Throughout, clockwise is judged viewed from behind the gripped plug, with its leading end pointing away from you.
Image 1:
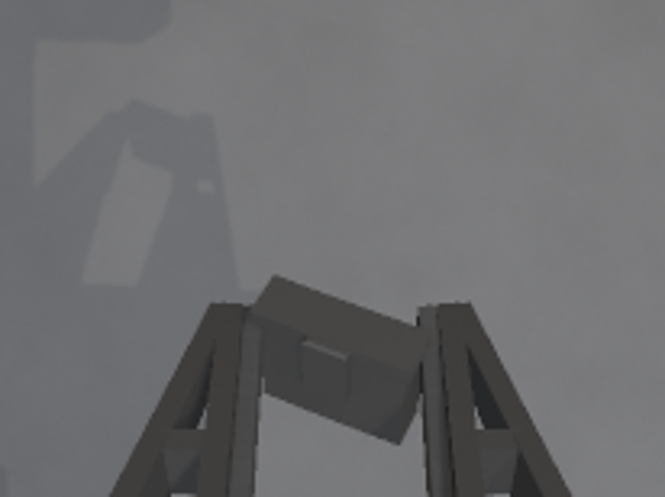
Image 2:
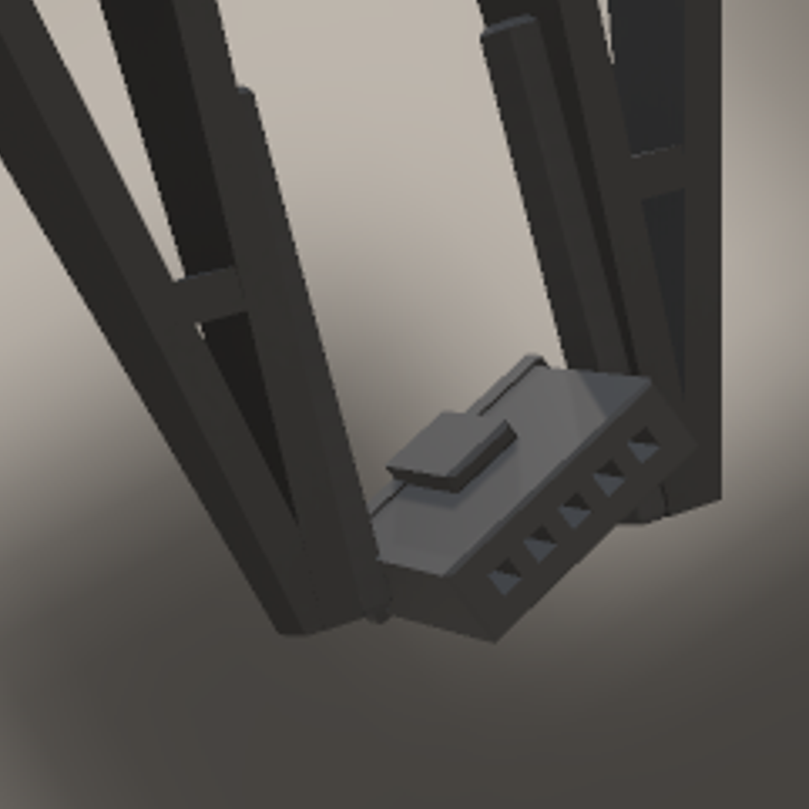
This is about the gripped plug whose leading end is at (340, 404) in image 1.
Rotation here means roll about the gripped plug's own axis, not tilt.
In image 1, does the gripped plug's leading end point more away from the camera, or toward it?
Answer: Away
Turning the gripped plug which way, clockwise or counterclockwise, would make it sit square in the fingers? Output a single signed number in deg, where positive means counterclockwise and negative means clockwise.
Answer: 25
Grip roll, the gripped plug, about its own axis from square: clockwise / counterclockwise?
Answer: Clockwise
